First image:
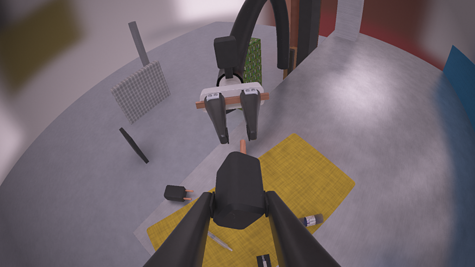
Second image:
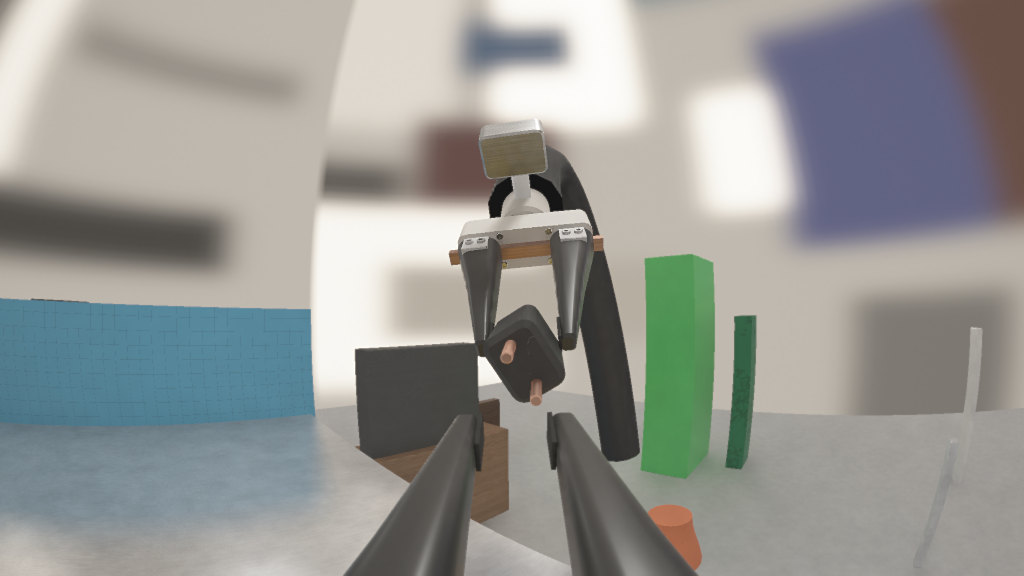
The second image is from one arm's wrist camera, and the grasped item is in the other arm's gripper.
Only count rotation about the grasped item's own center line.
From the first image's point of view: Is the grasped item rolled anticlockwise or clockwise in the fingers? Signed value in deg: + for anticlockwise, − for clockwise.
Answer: -27
